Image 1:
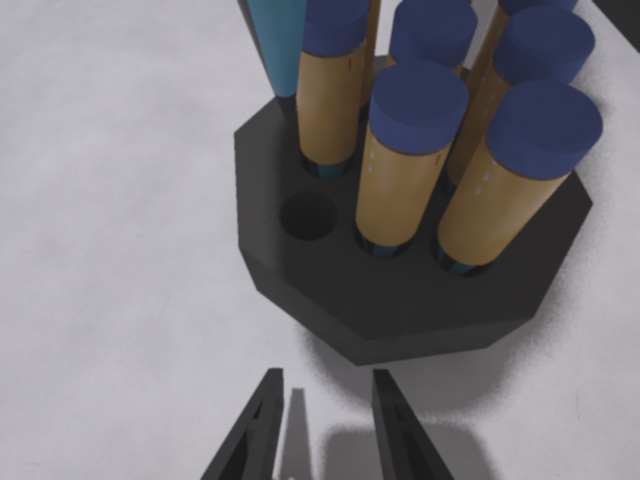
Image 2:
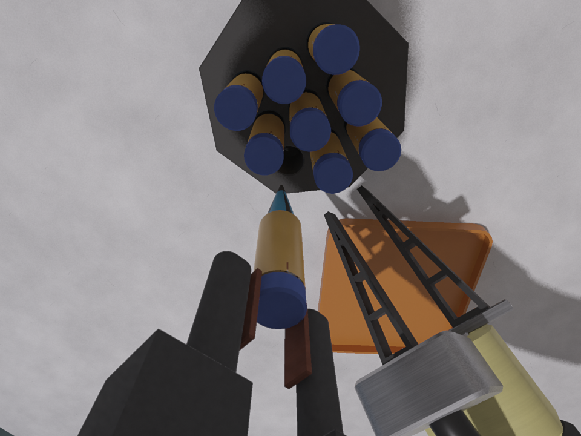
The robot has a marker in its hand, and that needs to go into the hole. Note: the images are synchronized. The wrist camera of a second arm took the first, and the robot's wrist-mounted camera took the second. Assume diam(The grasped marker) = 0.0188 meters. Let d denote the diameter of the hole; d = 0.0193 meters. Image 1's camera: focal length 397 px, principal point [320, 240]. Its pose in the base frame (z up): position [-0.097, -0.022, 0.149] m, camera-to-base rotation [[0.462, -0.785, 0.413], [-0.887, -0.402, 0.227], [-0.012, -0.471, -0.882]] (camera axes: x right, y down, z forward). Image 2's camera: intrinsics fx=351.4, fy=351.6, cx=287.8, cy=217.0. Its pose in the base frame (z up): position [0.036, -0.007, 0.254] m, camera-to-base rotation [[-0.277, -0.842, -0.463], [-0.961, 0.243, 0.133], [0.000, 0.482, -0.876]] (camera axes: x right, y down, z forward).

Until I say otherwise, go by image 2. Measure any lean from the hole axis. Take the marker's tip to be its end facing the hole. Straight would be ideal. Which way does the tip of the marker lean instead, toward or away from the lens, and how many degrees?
Toward the lens, 2.0°
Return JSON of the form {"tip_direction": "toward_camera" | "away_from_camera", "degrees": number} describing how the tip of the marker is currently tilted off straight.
{"tip_direction": "toward_camera", "degrees": 2.0}
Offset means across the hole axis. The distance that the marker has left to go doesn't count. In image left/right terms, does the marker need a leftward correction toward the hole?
No
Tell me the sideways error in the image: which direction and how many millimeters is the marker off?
Left, 4.0 mm
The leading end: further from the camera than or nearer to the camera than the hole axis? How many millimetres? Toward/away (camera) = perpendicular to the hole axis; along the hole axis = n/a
Further, 0.7 mm
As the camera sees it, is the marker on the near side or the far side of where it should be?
the far side
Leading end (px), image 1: [289, 122]
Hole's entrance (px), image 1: [309, 213]
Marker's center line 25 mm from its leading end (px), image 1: [276, 27]
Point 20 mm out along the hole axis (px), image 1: [306, 176]
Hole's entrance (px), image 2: [288, 160]
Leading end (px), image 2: [281, 186]
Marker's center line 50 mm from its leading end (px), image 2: [279, 237]
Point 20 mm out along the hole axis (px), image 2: [288, 172]
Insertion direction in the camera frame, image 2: [0.00, -0.48, 0.88]
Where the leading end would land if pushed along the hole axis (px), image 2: [282, 161]
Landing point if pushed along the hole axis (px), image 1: [299, 207]
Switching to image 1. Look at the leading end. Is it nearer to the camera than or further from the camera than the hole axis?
Further
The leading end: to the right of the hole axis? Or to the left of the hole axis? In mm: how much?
Left, 3.1 mm
